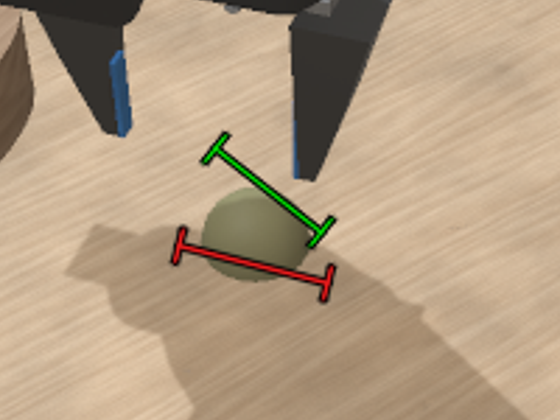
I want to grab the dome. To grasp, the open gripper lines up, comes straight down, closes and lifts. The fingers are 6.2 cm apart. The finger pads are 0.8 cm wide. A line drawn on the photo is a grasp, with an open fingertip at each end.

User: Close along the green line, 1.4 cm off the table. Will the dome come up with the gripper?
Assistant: No.
